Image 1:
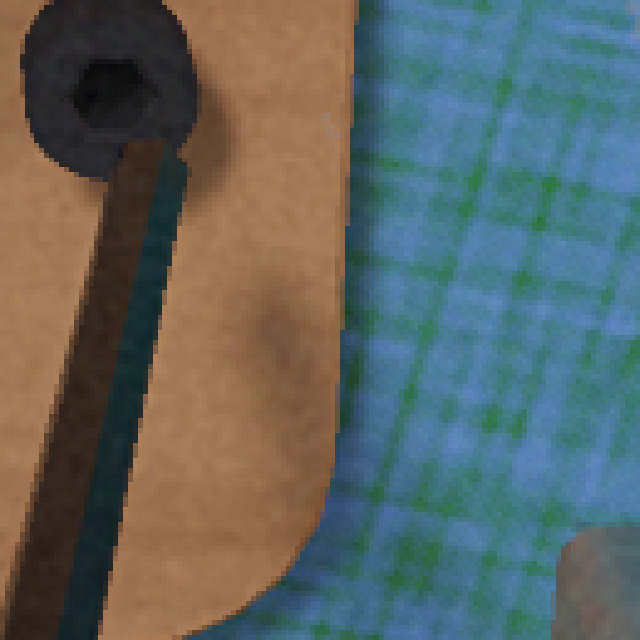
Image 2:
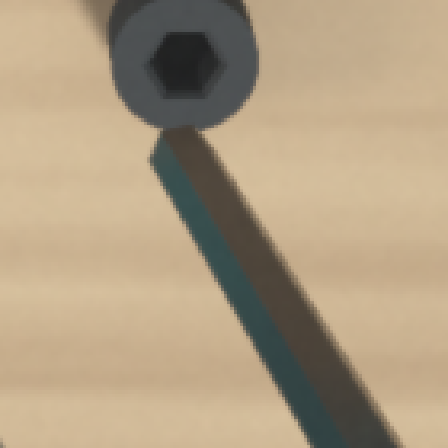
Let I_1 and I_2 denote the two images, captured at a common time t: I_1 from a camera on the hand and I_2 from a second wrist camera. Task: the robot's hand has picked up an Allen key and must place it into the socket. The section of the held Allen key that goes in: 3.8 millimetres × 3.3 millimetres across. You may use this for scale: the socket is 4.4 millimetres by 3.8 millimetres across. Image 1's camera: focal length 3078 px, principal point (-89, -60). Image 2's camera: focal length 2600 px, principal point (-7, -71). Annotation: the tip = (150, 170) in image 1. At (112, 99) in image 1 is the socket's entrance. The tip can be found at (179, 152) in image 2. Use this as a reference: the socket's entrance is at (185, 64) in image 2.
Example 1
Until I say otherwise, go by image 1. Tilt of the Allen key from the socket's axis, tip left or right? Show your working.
Tip at (150, 170)
30 mm back along its center line: (83, 472)
If it were straight, that would be at (208, 470)
The difference has a component of 124.1 px left
At about 26.07 px/mm, that's 124.1 / 26.07 = 4.8 mm
Its tail end leans asin(4.8 / 30) = 9° that way, so its tip points right
Answer: Right
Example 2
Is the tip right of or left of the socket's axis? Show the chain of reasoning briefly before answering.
Tip at (150, 170), socket at (112, 99)
Gap along the axis ≈ 11.6 mm
Pushed straight in, it lands at (133, 83)
Its miss has a component of 24.5 px right
Scale that way ≈ 19.57 px/mm
Offset = 24.5 / 19.57 = 1.3 mm
Answer: Right
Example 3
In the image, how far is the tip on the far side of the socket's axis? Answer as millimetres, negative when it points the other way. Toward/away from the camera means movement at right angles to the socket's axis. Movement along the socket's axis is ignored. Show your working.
Image 1: tip at (150, 170), socket at (112, 99)
Image 2: tip at (179, 152), socket at (185, 64)
Let g be the gap along the axis, d the offset away from image 1's camera, and s the offset to the right in image 1
s ≈ 1.3 mm
In image 1 it looks 3.6 mm out along the axis: 0.37 g + 0.93 d - 0.01 s = 3.6
In image 2 it looks 4.8 mm out along the axis: 0.36 g - 0.93 d - 0.01 s = 4.8
Solving: g = 11.5 mm, d = -0.7 mm
Answer: -0.7
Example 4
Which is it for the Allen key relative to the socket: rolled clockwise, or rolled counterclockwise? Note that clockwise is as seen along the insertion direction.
Counterclockwise
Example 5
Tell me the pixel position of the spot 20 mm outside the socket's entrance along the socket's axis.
(139, 260)
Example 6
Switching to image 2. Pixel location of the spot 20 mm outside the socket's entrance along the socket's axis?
(211, 198)
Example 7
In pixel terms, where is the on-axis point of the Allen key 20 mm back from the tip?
(271, 304)
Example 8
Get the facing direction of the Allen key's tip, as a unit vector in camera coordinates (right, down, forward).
[-0.16, -0.30, 0.94]
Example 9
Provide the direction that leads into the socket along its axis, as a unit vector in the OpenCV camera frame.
[0.00, -0.31, 0.95]
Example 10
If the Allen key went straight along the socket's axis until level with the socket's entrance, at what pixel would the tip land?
(166, 78)
